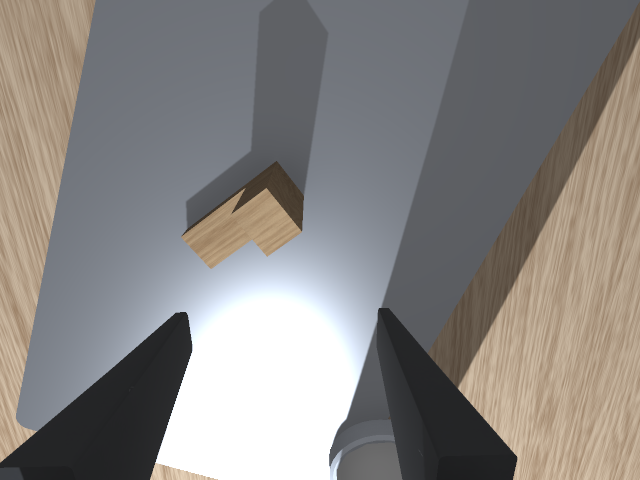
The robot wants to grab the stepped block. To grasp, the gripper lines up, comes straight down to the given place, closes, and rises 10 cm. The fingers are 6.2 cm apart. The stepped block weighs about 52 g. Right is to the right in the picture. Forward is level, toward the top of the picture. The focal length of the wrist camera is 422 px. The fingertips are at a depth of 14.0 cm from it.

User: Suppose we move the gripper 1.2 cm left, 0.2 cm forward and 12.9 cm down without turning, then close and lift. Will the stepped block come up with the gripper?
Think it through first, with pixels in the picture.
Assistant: Open fingertips: (225, 207) and (326, 205)
Their height above the table: 4.2 cm
Way in: clear.
The fingers overlap it by 3.2 cm from their tips.
Width at the pads: 3.7 cm
Once gripped, the pads press on it head-on.
Weight: about 52 g
Center of mass: (256, 212), 1.4 cm horizontally from the middle of where it's gripped
The pads can hold that.
Answer: Yes.

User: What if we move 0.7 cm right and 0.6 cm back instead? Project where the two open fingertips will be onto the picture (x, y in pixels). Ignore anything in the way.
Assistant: (211, 346) and (395, 342)

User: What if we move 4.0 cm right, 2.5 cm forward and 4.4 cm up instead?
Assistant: (309, 345) and (596, 339)

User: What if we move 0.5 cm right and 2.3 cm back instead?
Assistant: (213, 386) and (388, 382)

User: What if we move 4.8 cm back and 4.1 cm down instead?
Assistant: (225, 368) and (359, 365)

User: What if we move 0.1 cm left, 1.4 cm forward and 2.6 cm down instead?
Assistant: (202, 259) and (366, 256)

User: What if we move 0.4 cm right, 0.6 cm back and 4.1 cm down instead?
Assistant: (226, 287) and (371, 284)
